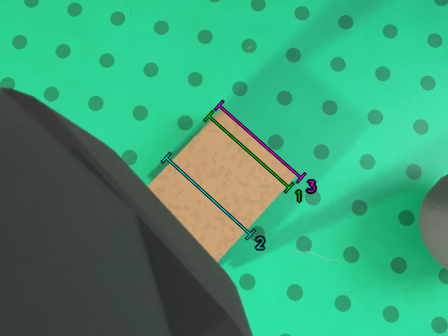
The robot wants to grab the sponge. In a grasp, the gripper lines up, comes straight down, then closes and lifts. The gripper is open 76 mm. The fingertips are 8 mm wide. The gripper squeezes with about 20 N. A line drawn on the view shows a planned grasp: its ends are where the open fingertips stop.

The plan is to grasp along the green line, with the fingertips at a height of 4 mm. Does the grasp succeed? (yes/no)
yes
